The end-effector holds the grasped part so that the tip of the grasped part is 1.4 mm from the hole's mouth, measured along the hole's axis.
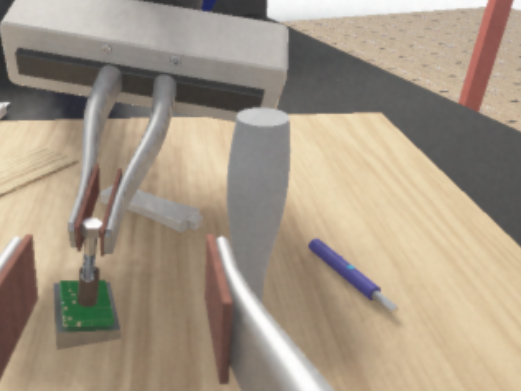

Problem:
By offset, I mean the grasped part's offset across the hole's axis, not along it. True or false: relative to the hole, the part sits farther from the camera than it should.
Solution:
False

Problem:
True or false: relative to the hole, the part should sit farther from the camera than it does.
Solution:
True

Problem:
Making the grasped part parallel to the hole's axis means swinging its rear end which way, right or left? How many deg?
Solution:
0 degrees

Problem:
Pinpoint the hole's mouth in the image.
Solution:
(89, 270)

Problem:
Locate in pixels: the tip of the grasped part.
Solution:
(87, 278)

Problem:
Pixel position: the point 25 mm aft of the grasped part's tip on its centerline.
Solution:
(92, 225)

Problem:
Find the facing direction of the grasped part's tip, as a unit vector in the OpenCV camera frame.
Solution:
[-0.14, 0.86, 0.49]

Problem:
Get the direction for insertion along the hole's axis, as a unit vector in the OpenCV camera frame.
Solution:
[-0.14, 0.86, 0.49]

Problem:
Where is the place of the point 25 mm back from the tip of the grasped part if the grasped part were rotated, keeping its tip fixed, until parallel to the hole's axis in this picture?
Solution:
(92, 225)

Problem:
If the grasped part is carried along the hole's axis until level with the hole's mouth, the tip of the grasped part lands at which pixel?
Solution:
(87, 280)
